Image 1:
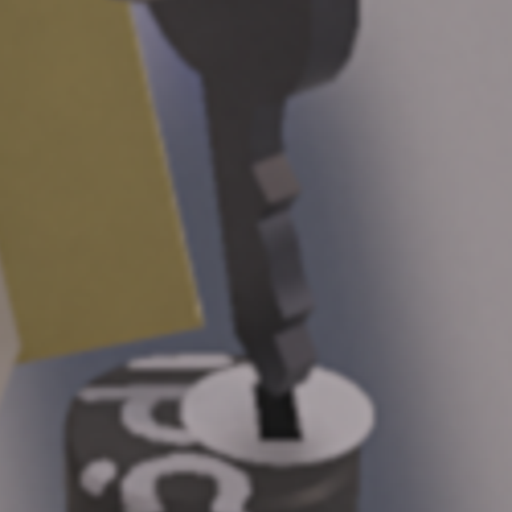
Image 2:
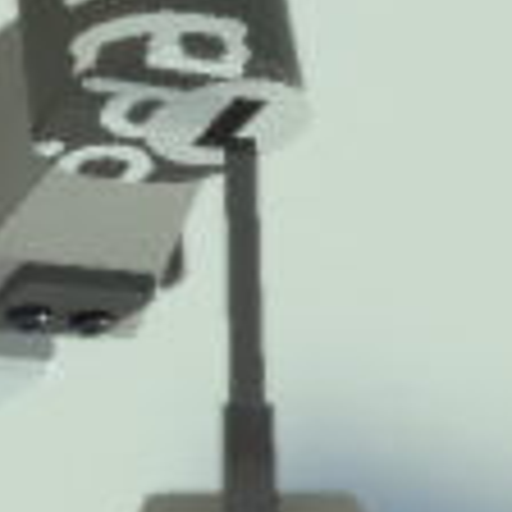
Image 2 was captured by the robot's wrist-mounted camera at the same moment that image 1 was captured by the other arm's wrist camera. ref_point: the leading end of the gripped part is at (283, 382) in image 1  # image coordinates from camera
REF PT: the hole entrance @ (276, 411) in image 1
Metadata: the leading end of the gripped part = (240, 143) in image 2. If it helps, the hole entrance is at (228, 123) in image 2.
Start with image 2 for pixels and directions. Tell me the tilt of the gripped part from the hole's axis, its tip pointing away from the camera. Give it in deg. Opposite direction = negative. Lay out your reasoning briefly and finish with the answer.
If it were straight, the gripped part would be seen about 62° from end-on
It's seen about 61° from end-on
Its tail end leans 62 - 61 = 1° closer to the camera, so its tip points farther from the camera
Answer: 1
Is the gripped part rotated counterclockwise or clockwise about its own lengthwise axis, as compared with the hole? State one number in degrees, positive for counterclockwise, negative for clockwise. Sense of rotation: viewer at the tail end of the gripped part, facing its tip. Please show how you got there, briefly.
Across its tip, its midline runs from (224, 144) to (256, 143)
Matched to the hole, that would run from (225, 140) to (254, 147)
So it's rolled about 29° counterclockwise
Answer: 29
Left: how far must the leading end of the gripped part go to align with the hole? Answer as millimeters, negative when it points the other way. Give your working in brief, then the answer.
Tip at (240, 143), hole at (228, 123)
Gap along the axis ≈ 2.1 mm
Pushed straight in, it lands at (236, 121)
Its miss has a component of 7.7 px right
Scale that way ≈ 12.3 px/mm
Offset = 7.7 / 12.3 = 0.6 mm
Answer: 0.6
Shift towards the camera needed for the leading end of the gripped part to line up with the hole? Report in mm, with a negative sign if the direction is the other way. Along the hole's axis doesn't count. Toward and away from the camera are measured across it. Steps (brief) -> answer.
Image 2: tip at (240, 143), hole at (228, 123)
Image 1: tip at (283, 382), hole at (276, 411)
Let g be the gap along the axis, d the offset away from image 2's camera, and s the offset to the right in image 2
s ≈ 0.6 mm
In image 2 it looks 1.8 mm out along the axis: 0.88 g + 0.48 d = 1.8
In image 1 it looks 2.1 mm out along the axis: 0.86 g - 0.4 d + 0.32 s = 2.1
Solving: g = 2.1 mm, d = -0.2 mm
Answer: -0.2
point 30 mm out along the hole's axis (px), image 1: (284, 14)
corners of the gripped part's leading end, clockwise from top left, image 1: (258, 382), (288, 368), (307, 382), (277, 396)
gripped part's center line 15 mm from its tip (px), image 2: (245, 315)
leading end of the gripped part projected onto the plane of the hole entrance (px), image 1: (282, 407)
